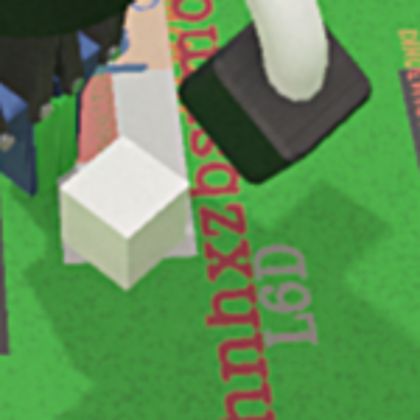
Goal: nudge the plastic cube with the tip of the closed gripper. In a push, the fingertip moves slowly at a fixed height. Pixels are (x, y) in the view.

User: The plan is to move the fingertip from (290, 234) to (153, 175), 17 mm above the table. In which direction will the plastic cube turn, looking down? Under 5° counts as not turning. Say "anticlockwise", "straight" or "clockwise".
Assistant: anticlockwise
